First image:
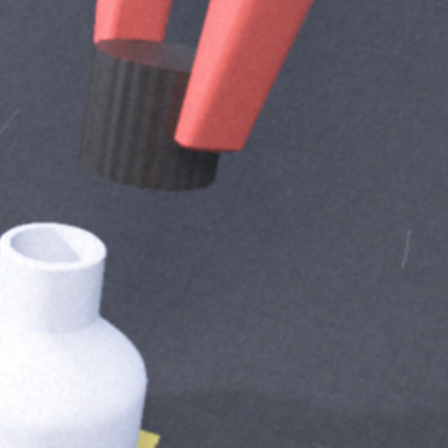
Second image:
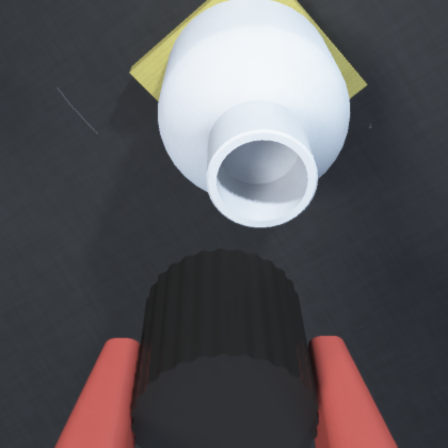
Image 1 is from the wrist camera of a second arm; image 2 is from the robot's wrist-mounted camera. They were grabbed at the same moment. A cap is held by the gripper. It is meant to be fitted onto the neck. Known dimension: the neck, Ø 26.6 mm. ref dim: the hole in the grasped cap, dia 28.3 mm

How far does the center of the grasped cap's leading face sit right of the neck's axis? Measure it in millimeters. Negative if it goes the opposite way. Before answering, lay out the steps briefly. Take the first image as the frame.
Leading end at (146, 167), neck at (53, 244)
Gap along the axis ≈ 22.2 mm
Pushed straight on, it lands at (135, 251)
Its miss has a component of 82.6 px right
Scale that way ≈ 4.0 px/mm
Offset = 82.6 / 4.0 = 20.6 mm
Answer: 20.6
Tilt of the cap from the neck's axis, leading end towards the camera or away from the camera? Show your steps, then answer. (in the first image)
If it were straight, the cap would be seen about 71° from end-on
It's seen about 73° from end-on
Its back end leans 73 - 71 = 2° away from the camera, so its leading end points towards the camera
Answer: Towards
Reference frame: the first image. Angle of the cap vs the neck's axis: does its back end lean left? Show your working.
Leading end at (146, 167)
20 mm back along its center line: (161, 82)
If it were straight, that would be at (157, 83)
The difference has a component of 3.4 px right
At about 4.4 px/mm, that's 3.4 / 4.4 = 0.8 mm
Its back end leans asin(0.8 / 20) = 2° that way, so its leading end points left
Answer: No
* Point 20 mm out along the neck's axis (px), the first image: (59, 168)
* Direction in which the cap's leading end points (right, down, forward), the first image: [-0.13, 0.87, 0.47]
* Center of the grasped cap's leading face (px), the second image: (222, 310)
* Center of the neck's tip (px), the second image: (262, 181)
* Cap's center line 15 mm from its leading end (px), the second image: (224, 370)
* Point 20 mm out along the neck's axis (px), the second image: (268, 230)
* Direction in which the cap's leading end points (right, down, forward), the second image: [-0.02, -0.38, 0.92]
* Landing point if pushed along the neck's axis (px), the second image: (222, 246)
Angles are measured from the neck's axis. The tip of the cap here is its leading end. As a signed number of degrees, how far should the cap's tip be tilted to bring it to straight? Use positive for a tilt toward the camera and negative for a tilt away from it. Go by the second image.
-3°
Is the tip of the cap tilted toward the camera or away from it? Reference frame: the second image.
toward
